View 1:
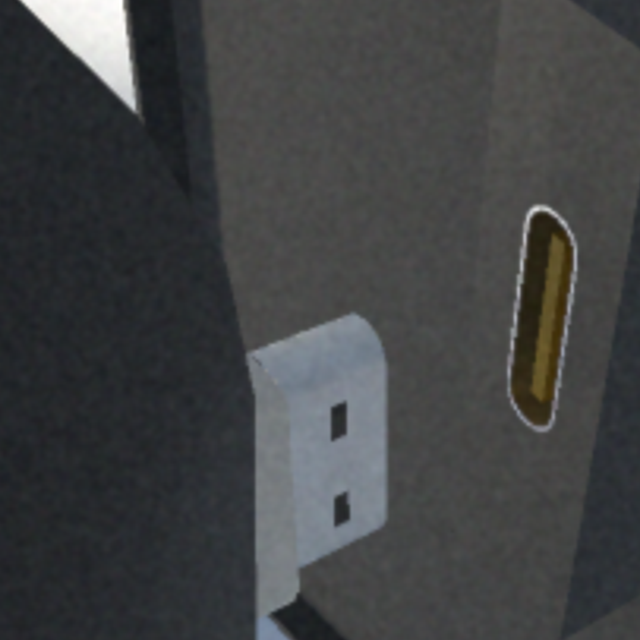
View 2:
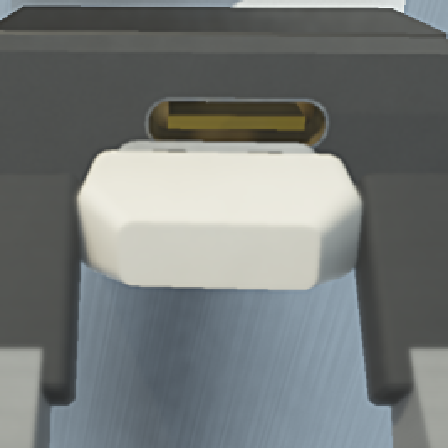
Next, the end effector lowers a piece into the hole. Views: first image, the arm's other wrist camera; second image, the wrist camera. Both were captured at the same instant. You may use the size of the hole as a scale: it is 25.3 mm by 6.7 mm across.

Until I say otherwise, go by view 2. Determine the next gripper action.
Tilt the piece's back end 2.1° right, pivoting on its leading end. Shift the piece 3.7 mm right. Then push it straight in.
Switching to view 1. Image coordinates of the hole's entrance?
[540, 324]
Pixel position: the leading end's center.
[368, 425]
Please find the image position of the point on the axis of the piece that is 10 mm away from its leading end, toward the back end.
[266, 470]
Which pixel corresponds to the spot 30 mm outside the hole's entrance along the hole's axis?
[255, 436]
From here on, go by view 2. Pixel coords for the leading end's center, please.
[216, 165]
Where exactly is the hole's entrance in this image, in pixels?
[236, 124]
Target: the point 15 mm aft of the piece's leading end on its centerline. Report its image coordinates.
[217, 208]
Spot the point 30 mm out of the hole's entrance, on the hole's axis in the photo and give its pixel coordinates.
[255, 193]
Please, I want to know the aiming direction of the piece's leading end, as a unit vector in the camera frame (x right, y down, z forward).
[0.06, -0.37, 0.93]
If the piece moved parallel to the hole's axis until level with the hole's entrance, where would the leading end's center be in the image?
[210, 126]
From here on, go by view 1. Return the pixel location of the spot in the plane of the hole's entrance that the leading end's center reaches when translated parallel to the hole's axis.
[538, 355]
